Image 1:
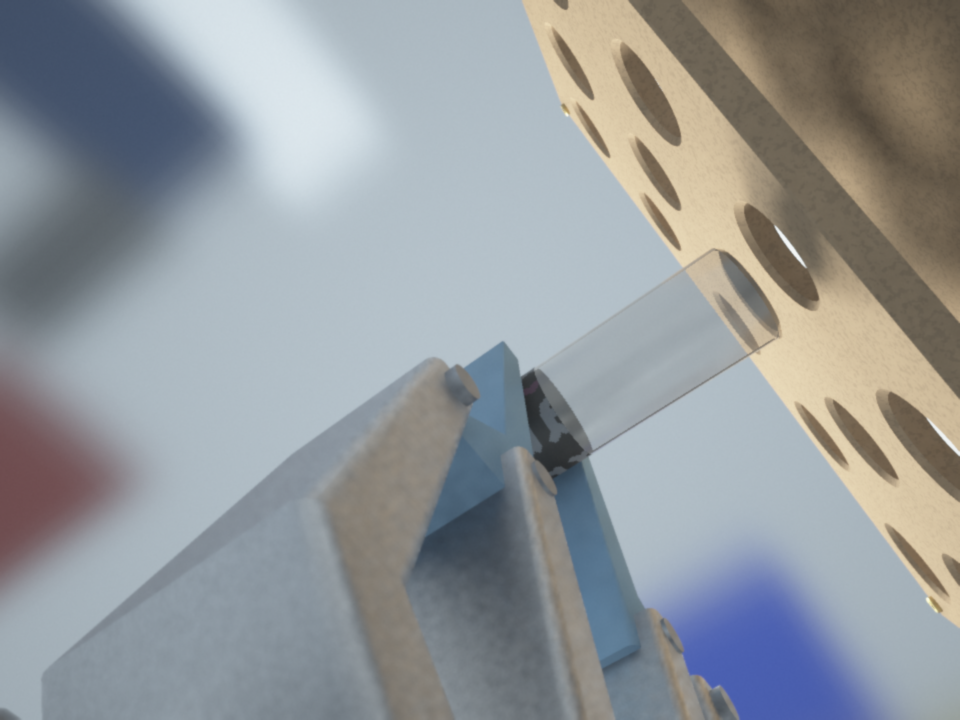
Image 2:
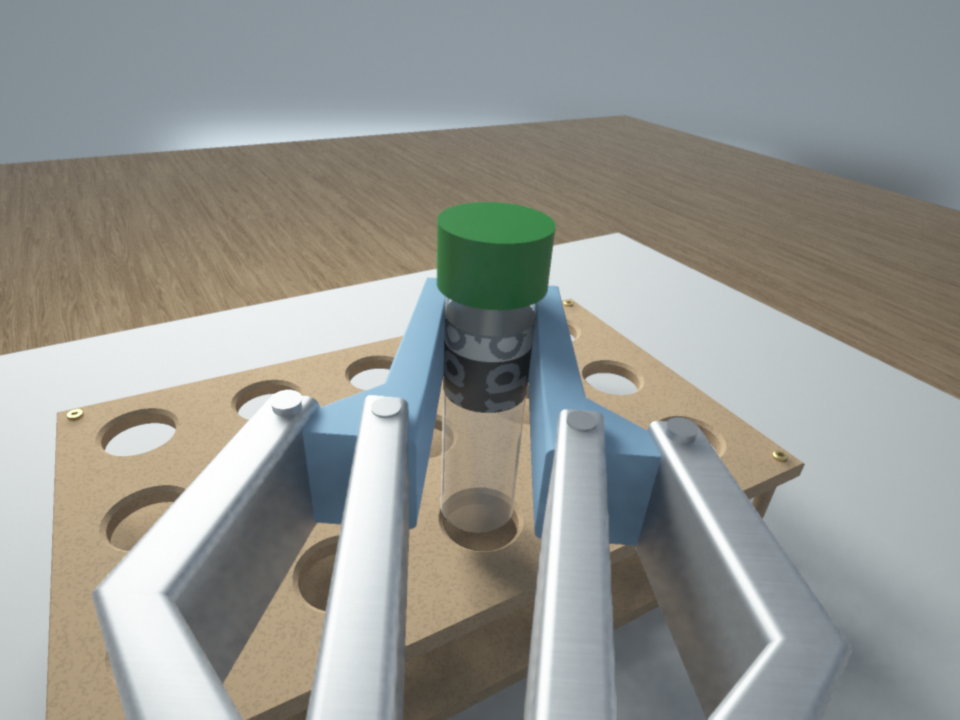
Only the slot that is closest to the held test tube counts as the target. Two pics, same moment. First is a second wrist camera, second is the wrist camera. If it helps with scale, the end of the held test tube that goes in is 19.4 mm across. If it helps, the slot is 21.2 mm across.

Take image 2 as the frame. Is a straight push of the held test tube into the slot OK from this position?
No. Shift the held test tube 0.1 cm to the right and 0.3 cm away from the viewer. Then guide it straight in.
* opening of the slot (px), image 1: (774, 256)
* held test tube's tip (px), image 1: (748, 290)
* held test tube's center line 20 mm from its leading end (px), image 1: (650, 353)
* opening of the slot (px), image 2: (481, 517)
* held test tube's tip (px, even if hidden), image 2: (476, 507)
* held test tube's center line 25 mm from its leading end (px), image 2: (481, 434)
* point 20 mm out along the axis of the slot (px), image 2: (485, 463)
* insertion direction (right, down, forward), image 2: [-0.05, 0.84, 0.54]
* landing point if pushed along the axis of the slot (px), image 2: (475, 525)
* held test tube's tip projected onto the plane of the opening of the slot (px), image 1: (786, 266)
